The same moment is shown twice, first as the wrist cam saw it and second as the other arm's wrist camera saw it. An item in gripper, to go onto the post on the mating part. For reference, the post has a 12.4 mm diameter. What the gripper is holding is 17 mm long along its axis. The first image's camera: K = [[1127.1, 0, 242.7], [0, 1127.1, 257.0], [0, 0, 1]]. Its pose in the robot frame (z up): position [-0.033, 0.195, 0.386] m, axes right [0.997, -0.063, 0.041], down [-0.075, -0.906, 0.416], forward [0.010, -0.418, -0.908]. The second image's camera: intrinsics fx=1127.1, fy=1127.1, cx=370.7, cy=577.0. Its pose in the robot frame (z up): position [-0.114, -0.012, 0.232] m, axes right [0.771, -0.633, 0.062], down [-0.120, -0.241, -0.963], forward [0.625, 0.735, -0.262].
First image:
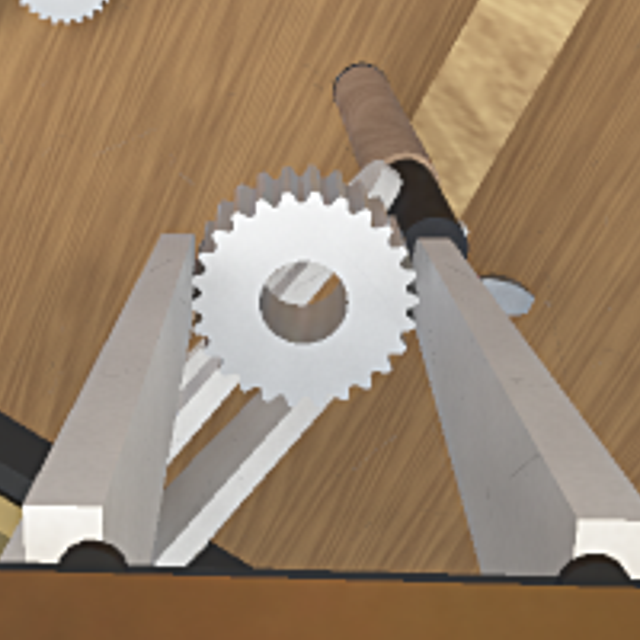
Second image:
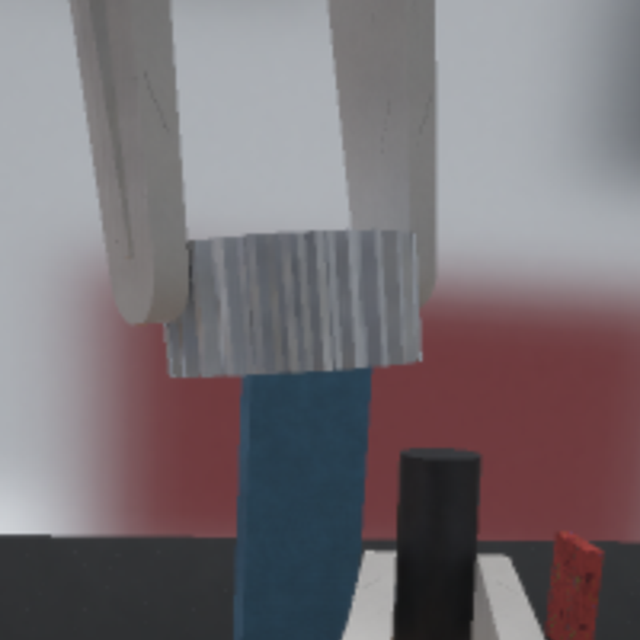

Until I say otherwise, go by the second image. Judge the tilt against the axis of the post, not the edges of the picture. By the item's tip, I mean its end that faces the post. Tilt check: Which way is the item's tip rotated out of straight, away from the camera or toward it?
The tip is rotated 1.9° toward the camera.

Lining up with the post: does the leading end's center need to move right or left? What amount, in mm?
21 mm right

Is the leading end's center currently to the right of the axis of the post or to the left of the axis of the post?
Left

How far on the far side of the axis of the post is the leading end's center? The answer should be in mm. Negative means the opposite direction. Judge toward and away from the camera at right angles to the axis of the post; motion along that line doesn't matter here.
-12

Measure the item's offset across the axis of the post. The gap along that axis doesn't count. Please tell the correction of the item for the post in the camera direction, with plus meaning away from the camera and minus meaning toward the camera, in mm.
+12 mm

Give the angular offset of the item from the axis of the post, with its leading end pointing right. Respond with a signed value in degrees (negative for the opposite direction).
5.1

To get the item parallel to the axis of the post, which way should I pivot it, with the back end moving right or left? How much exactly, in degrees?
5.1° right
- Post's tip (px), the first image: (433, 250)
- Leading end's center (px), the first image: (301, 267)
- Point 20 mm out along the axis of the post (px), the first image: (455, 298)
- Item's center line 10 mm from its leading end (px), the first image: (302, 288)
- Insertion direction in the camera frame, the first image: [-0.02, -0.39, 0.92]
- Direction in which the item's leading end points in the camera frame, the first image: [0.03, -0.32, 0.95]
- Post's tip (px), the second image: (440, 453)
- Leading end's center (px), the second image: (296, 367)
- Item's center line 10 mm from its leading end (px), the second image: (290, 292)
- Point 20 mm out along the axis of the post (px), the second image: (446, 317)
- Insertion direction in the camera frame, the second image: [-0.03, 0.97, 0.25]
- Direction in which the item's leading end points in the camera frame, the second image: [0.06, 0.97, 0.22]
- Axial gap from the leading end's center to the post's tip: 13 mm
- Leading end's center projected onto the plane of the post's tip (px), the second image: (294, 461)
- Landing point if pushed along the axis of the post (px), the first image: (296, 237)
